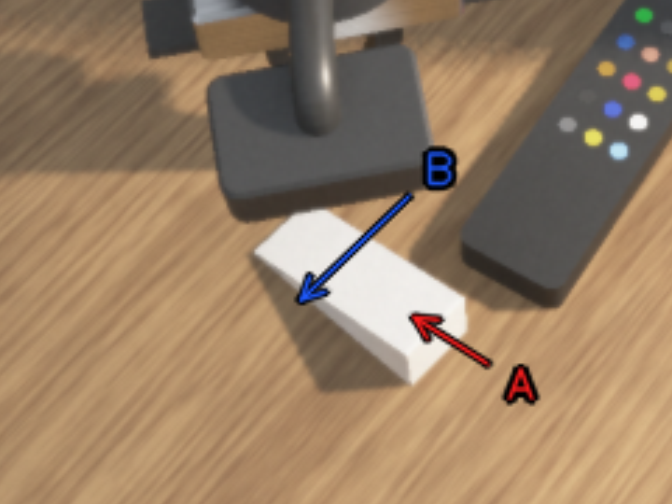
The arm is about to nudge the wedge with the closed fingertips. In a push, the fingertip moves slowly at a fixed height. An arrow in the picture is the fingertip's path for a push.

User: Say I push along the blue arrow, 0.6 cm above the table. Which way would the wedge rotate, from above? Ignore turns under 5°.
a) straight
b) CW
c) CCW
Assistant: c
